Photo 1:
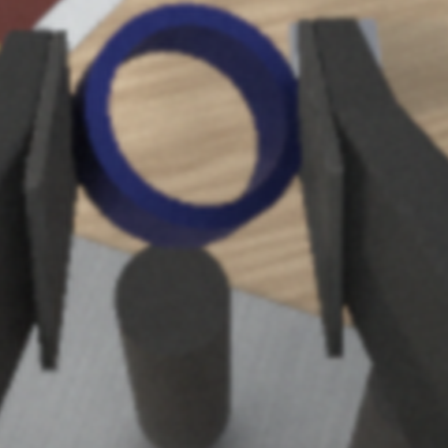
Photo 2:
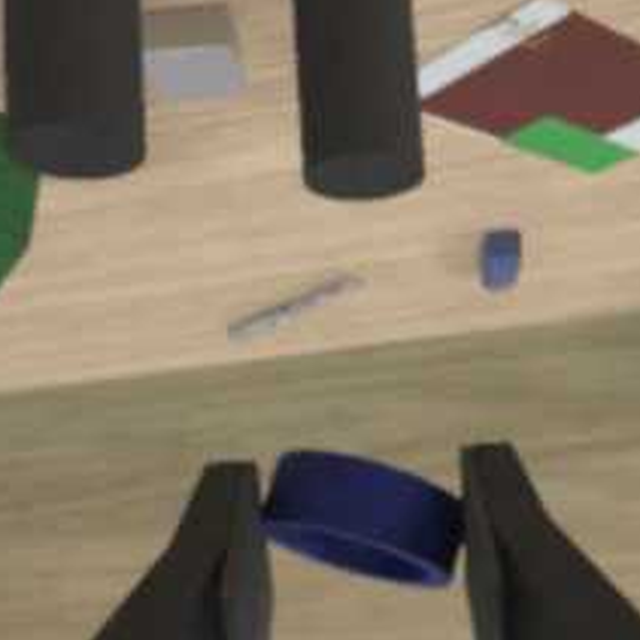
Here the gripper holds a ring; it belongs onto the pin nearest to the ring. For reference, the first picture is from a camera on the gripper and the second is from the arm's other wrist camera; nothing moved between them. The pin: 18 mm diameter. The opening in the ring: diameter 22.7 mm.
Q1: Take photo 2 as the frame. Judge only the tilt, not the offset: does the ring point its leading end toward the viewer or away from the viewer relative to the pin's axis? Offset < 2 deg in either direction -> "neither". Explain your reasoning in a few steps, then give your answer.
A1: If it were straight, the ring would be seen about 83° from end-on
It's seen about 76° from end-on
Its back end leans 83 - 76 = 7° toward the viewer, so its leading end points away from the viewer
=> Away
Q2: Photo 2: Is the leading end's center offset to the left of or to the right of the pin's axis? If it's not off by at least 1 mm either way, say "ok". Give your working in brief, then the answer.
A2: Leading end at (373,487), pin at (364,178)
Gap along the axis ≈ 44.7 mm
Pushed straight on, it lands at (353,193)
Its miss has a component of 11.8 px to the left
Scale that way ≈ 6.76 px/mm
Offset = 11.8 / 6.76 = 1.7 mm
=> Left
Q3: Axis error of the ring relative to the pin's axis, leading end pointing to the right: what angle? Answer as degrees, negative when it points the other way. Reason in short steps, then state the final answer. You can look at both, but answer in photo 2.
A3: Leading end at (373,487)
10 mm back along its center line: (354,553)
If it were straight, that would be at (378,557)
The difference has a component of 23.8 px to the left
At about 7.05 px/mm, that's 23.8 / 7.05 = 3.4 mm
Its back end leans asin(3.4 / 10) = 20° that way, so its leading end points to the right
=> 20
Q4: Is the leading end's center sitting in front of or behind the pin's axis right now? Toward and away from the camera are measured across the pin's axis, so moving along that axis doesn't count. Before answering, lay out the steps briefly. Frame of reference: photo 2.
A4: Photo 2: leading end at (373,487), pin at (364,178)
Photo 1: leading end at (173,136), pin at (172,296)
Let g be the gap along the axis, d the offset away from photo 2's camera, and s the offset to the right in photo 2
s ≈ -1.7 mm
In photo 2 it looks 43.2 mm out along the axis: 0.92 g + 0.39 d = 43.2
In photo 1 it looks 19.5 mm out along the axis: 0.33 g + 0.94 d + 0.08 s = 19.5
Solving: g = 44.8 mm, d = 5.2 mm
=> Behind
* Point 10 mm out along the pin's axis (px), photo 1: (170,272)
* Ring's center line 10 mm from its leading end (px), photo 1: (199,112)
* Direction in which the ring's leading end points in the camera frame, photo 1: [-0.35, 0.45, 0.82]
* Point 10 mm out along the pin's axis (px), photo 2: (369,244)
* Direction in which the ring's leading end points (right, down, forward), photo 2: [0.27, -0.92, 0.29]
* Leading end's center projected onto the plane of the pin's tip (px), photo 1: (183,262)
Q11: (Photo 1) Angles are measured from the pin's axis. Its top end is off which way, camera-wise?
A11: Toward the camera.
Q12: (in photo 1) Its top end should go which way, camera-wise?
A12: Away from the camera.
